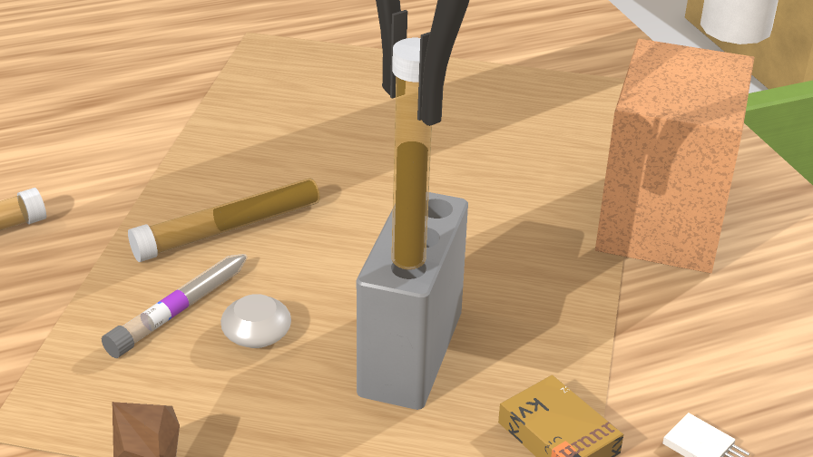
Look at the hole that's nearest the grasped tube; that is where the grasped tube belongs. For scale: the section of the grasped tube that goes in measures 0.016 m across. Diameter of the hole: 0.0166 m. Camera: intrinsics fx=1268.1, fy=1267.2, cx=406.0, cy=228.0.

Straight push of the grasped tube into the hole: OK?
Yes. It's lined up and straight, so guide it straight in.
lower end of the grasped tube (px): (408, 259)
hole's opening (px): (408, 267)
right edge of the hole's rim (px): (426, 268)
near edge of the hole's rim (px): (408, 279)
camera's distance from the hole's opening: 59.3 cm
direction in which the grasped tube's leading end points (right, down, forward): [-0.03, 0.79, 0.61]
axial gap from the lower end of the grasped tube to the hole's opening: 4.7 mm
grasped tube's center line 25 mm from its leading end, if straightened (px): (409, 216)
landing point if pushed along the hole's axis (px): (408, 267)
